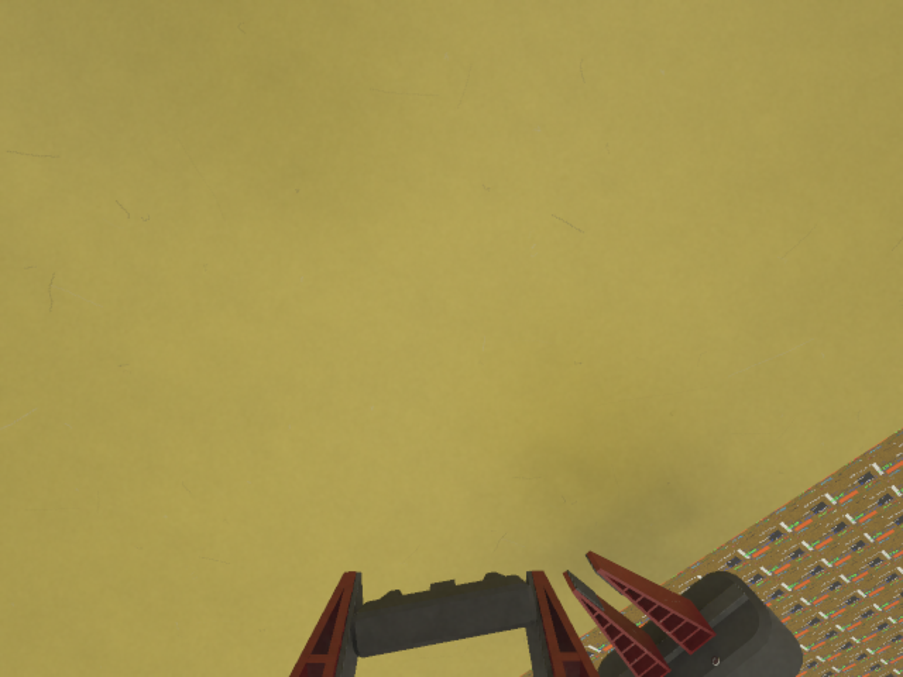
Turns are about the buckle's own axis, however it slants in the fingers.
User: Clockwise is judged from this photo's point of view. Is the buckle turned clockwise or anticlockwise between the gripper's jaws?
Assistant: Anticlockwise
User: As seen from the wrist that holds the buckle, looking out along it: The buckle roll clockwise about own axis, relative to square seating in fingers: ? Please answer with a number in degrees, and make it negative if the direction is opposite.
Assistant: -9
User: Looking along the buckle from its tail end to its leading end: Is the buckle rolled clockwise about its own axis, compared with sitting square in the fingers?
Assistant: No
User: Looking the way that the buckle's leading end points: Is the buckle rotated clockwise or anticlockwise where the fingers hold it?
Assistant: Anticlockwise
